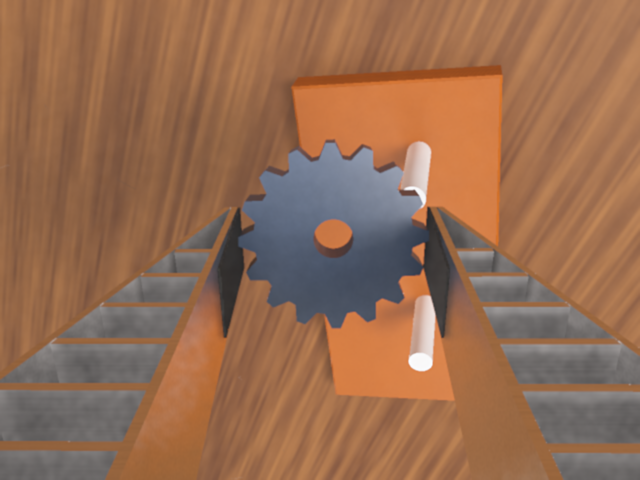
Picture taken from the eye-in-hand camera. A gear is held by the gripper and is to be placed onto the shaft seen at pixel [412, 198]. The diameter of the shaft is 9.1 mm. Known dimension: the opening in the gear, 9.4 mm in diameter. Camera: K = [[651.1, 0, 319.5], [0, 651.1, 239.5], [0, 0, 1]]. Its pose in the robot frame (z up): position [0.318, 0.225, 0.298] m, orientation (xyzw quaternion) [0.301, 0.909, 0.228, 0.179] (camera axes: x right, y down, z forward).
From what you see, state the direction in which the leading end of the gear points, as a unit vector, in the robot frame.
[0.32, 0.14, -0.94]

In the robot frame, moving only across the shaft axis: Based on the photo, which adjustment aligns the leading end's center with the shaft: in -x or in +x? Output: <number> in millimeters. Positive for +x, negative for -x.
0.7

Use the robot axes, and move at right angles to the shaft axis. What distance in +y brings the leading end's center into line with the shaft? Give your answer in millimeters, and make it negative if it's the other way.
27.4

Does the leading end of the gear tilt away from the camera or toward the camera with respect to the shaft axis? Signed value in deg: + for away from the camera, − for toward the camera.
20

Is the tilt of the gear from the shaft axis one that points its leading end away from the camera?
Yes

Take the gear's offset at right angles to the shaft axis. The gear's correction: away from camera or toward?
Away from the camera.

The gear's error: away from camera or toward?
Toward the camera.

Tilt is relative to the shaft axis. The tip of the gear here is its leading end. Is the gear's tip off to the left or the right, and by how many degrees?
The left, 6°

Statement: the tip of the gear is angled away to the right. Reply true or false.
false

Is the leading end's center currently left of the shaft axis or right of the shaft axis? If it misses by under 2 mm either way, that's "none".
Left

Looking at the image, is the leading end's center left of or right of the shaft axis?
Left

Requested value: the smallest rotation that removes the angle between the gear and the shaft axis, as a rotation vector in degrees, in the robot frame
[-8, 19, 0]
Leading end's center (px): (333, 230)
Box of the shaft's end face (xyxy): [398, 187, 425, 210]
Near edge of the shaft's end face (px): (415, 187)
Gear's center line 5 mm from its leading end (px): (333, 234)
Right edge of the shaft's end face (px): (425, 201)
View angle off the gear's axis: 13 degrees
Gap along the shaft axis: 60.2 mm
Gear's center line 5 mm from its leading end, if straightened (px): (329, 240)
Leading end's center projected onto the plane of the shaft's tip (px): (364, 136)
